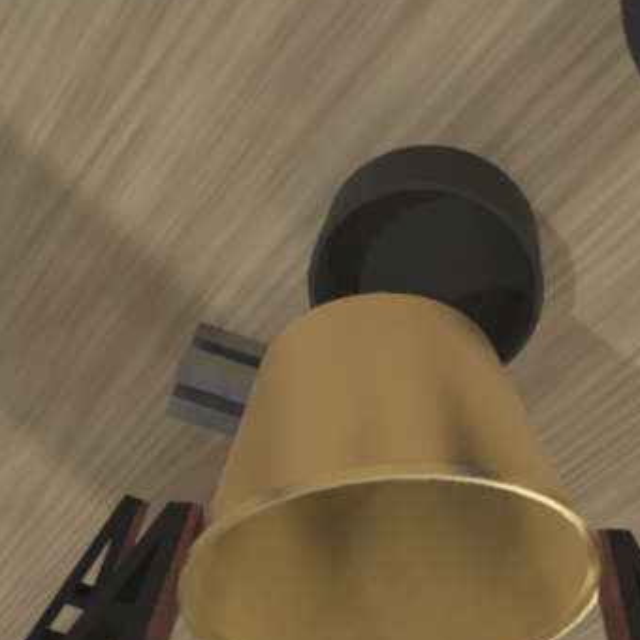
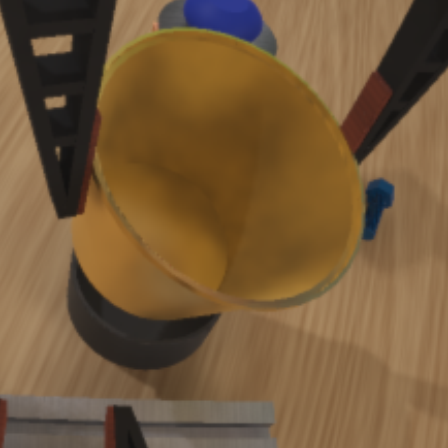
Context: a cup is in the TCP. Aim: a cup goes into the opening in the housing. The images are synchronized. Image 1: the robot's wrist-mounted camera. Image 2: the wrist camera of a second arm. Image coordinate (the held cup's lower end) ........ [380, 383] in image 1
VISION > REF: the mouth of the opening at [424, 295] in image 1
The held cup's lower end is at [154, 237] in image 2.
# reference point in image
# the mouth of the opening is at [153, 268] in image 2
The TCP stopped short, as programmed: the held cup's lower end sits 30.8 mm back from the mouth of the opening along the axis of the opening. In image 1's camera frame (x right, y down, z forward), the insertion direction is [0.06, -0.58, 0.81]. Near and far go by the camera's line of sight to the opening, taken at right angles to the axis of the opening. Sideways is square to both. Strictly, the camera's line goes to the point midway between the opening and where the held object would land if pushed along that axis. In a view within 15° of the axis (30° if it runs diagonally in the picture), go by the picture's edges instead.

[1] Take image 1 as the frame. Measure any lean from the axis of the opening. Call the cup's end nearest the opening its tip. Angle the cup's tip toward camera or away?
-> away

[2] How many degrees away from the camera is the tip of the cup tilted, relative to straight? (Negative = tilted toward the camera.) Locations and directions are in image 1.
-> -11°

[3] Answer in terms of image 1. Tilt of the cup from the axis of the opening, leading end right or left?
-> left

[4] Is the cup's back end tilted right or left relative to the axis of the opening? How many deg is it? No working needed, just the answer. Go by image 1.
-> right, 10°

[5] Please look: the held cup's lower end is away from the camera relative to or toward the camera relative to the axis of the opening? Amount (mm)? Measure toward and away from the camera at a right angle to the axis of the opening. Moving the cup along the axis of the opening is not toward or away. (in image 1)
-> away, 5.5 mm

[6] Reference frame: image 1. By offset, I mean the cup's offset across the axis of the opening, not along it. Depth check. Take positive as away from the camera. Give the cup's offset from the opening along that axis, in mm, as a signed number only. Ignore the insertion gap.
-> +5.5

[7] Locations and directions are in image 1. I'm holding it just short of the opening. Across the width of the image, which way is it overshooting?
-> To the left.

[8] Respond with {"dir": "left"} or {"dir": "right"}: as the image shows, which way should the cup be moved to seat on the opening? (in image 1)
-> {"dir": "right"}
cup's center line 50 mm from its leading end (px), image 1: [394, 592]
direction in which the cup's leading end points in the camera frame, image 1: [-0.08, -0.74, 0.66]
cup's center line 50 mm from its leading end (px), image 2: [237, 157]
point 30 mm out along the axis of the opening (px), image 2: [170, 220]
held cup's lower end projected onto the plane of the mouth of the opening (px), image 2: [137, 285]
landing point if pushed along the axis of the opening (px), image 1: [393, 310]
